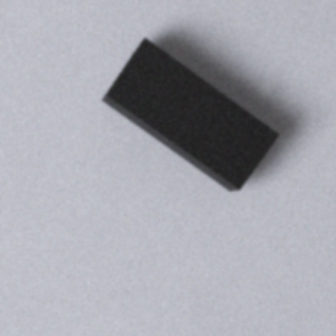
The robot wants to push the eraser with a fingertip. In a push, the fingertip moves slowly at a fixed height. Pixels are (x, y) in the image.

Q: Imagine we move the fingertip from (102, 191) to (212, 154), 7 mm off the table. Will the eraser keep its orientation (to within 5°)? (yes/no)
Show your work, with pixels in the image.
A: In the image, it goes mostly right.
The center of mass is at (188, 117).
The push's line passes below the center of mass.
Pushing right, below the center of mass, turns it counterclockwise.
Answer: no
